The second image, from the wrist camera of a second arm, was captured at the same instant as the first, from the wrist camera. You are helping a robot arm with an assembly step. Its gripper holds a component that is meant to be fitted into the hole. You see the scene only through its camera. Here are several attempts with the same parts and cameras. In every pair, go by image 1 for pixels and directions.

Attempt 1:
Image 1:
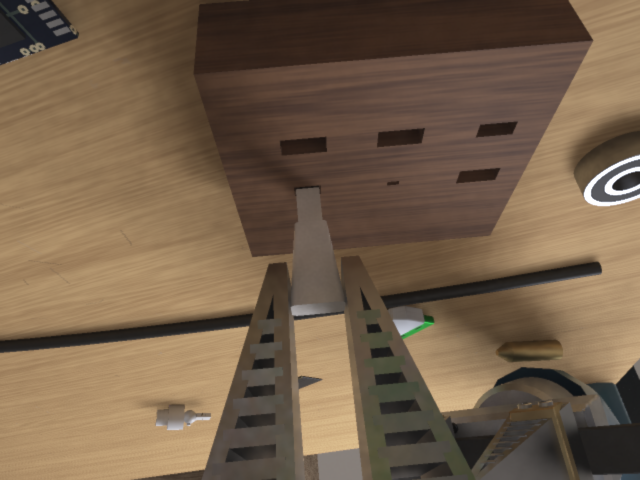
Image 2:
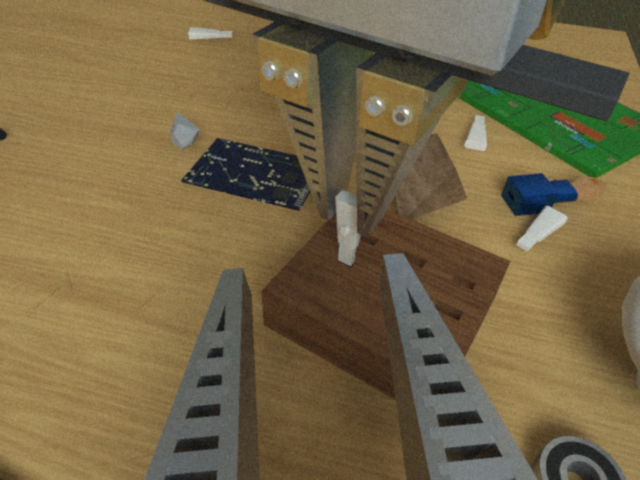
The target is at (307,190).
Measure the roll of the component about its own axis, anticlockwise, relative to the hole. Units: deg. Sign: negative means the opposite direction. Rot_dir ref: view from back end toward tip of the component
0
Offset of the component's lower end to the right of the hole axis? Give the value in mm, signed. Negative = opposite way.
0.0
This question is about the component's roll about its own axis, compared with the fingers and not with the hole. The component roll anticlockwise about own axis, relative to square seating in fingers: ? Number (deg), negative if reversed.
0
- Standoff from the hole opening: 0.2 mm

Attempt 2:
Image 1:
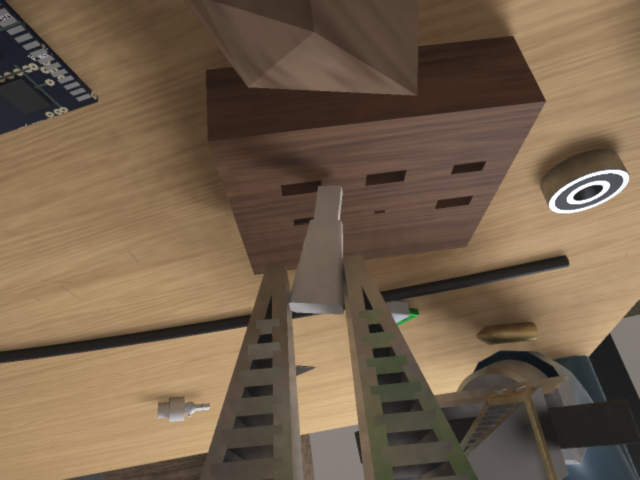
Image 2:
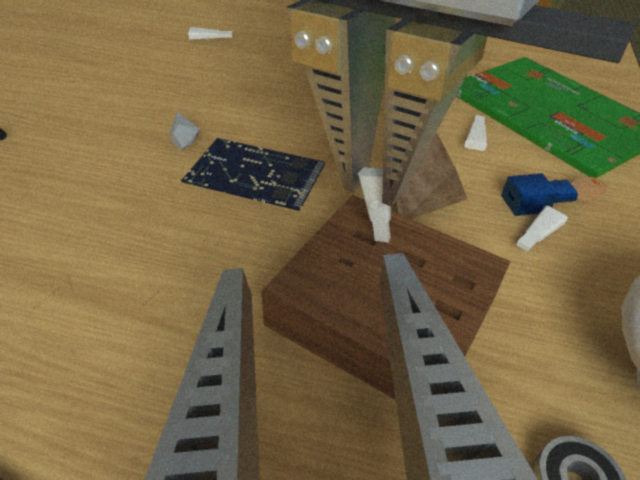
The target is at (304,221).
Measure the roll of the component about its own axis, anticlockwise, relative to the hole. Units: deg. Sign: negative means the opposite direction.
8
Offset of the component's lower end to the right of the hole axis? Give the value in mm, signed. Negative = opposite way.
8.6
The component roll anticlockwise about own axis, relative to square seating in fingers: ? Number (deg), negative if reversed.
8
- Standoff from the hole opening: 2.1 mm

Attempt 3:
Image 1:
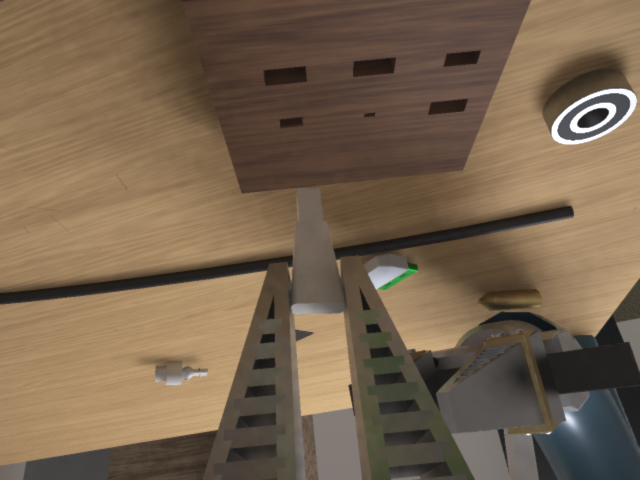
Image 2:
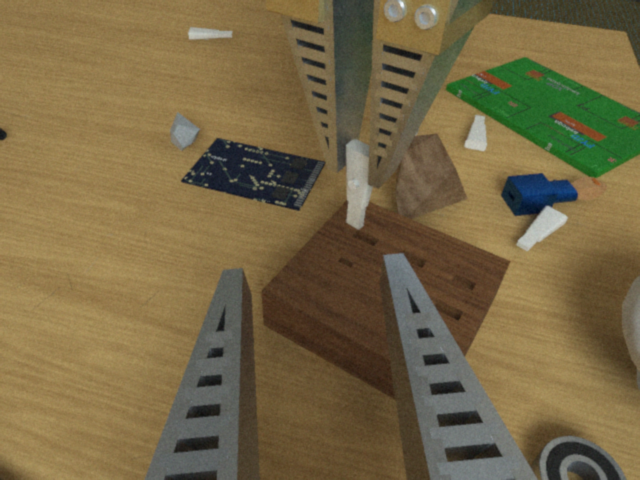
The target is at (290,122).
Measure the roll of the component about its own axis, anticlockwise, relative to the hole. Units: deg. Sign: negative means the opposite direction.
-11
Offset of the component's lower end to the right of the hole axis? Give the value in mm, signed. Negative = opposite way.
2.6
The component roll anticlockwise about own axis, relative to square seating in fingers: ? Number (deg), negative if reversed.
-11
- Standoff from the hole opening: 23.4 mm

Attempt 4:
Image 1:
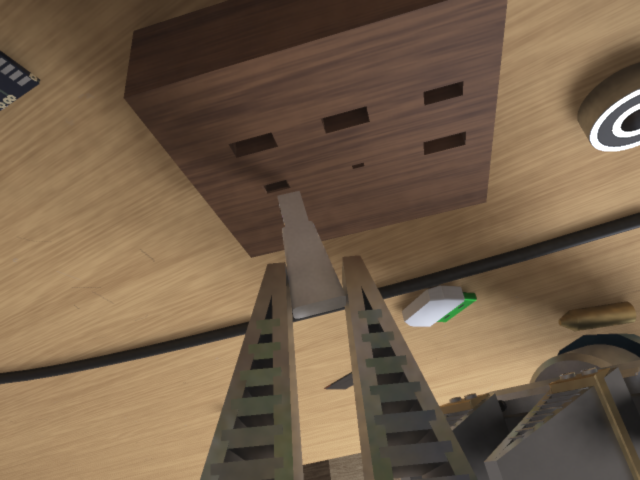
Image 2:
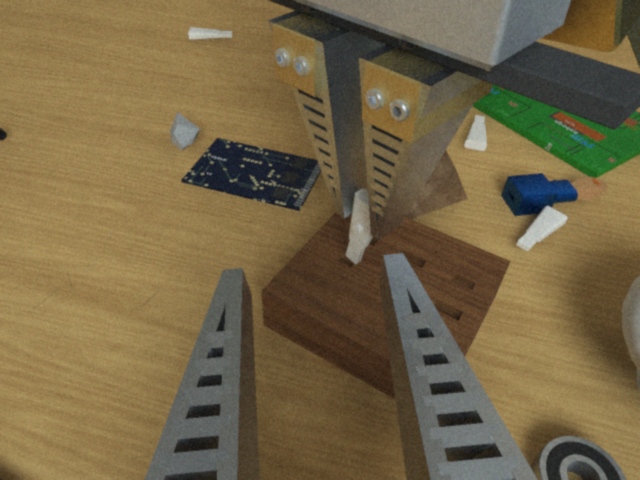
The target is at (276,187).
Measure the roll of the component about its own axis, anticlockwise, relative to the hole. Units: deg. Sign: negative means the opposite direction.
-12
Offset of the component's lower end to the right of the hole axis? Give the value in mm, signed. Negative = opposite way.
3.1
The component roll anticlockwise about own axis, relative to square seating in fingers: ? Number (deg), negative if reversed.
0
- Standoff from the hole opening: 4.0 mm

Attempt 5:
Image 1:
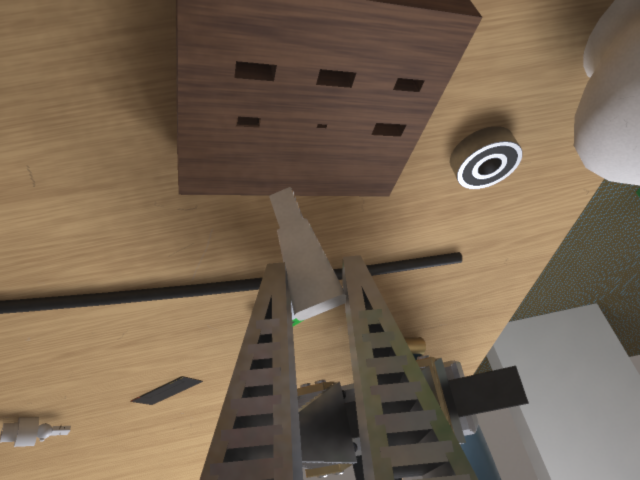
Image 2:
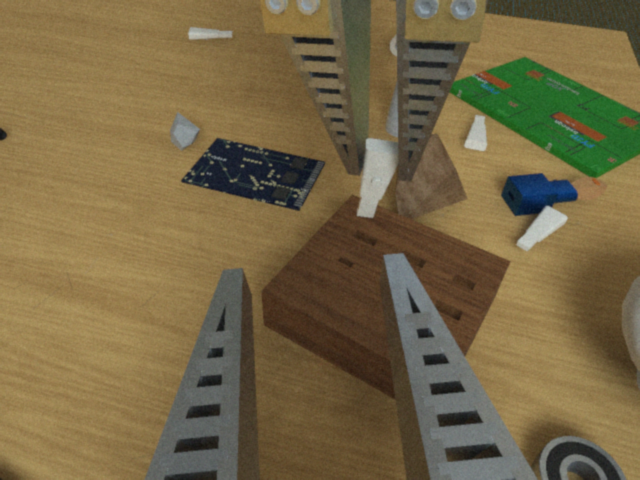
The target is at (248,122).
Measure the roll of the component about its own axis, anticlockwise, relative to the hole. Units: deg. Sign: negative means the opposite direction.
29
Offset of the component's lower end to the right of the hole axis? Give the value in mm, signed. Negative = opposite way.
5.5
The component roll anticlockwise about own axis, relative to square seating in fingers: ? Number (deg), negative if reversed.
13
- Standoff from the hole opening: 28.8 mm
